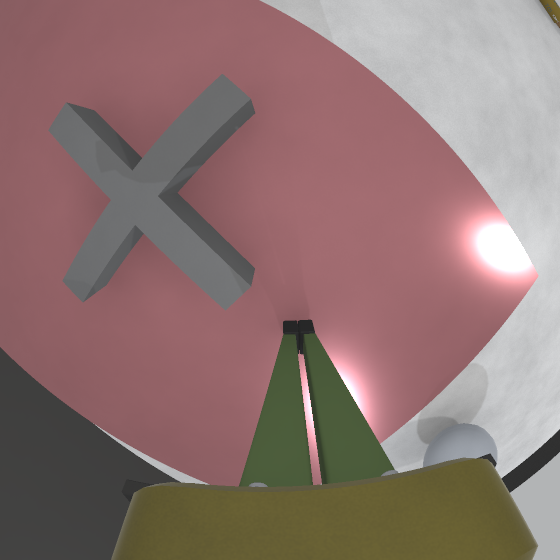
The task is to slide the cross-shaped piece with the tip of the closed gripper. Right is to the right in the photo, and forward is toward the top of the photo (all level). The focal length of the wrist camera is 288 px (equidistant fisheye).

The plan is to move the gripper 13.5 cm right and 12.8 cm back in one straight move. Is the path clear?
No
